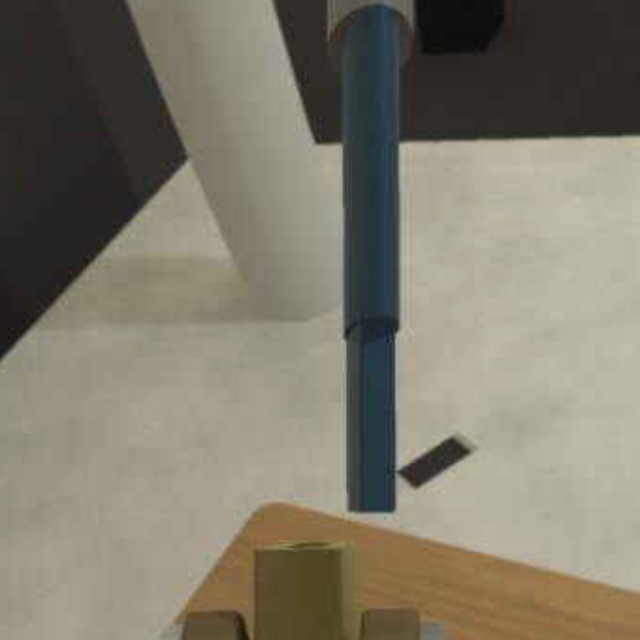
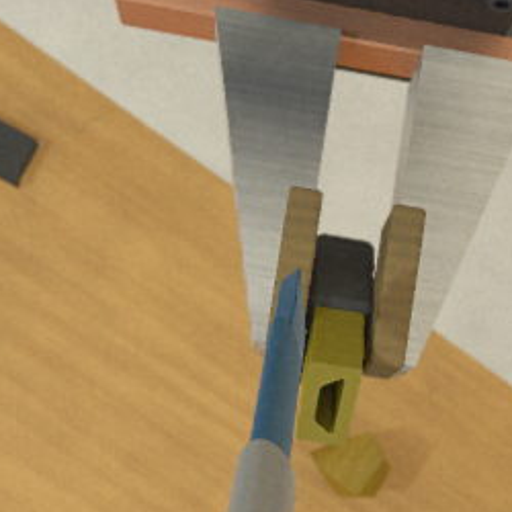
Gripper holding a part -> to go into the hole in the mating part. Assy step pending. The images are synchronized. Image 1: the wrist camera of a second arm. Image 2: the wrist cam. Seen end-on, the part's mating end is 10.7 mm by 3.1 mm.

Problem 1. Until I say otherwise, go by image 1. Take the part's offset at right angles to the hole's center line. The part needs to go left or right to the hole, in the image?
Left
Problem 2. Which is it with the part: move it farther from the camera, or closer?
Move it farther from the camera, 21.5 mm.
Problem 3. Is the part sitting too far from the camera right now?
No
